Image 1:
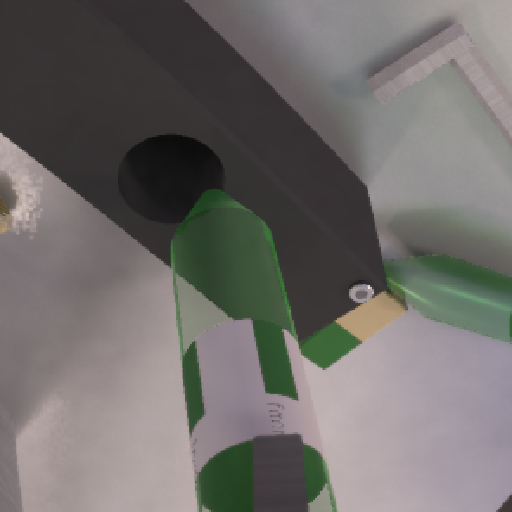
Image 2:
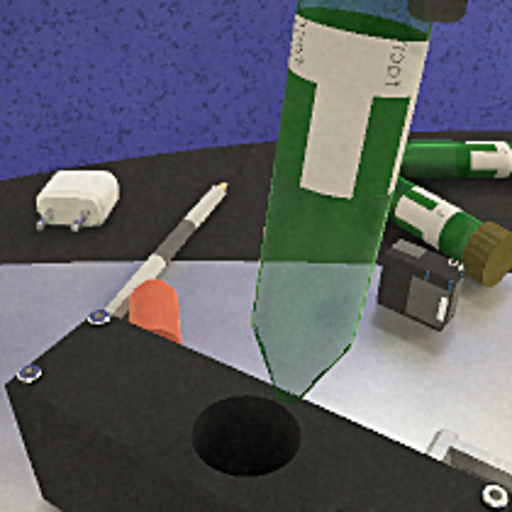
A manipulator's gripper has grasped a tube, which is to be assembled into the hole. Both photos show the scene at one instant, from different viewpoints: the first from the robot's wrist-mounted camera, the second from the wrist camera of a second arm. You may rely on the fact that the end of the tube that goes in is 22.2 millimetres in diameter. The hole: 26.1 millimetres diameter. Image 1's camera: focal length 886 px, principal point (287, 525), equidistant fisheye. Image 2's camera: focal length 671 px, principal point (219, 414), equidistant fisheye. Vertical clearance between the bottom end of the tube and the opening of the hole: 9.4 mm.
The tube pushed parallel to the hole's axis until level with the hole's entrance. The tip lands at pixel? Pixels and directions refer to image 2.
(286, 423)
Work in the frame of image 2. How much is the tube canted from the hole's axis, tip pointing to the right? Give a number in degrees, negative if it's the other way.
-6
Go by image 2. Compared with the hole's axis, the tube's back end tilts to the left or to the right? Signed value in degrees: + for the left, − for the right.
-6
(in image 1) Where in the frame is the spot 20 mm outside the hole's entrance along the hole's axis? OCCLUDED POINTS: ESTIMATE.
(166, 227)
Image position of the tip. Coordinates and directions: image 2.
(288, 395)
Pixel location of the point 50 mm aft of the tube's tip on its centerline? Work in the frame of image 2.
(329, 200)
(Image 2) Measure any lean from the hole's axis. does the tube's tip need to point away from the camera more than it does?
yes
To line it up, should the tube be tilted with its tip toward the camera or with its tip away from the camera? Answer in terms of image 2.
Tilt it 2° with its tip away from the camera.
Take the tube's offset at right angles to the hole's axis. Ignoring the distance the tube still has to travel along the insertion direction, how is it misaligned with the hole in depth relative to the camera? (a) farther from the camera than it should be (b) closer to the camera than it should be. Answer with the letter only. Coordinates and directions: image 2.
a
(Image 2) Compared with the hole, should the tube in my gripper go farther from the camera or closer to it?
It should go closer to the camera.
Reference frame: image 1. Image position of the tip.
(213, 198)
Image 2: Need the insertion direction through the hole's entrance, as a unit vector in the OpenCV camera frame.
[0.02, 0.69, 0.72]
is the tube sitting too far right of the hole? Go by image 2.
yes
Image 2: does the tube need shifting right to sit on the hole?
no
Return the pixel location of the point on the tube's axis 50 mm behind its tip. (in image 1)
(237, 342)
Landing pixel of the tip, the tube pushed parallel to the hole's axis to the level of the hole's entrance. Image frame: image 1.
(213, 177)
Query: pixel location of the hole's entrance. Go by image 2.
(246, 434)
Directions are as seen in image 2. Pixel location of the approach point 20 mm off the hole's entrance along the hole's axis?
(247, 371)
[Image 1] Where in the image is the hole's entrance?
(171, 180)
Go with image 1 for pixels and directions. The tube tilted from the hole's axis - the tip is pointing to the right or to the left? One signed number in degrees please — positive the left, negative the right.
6
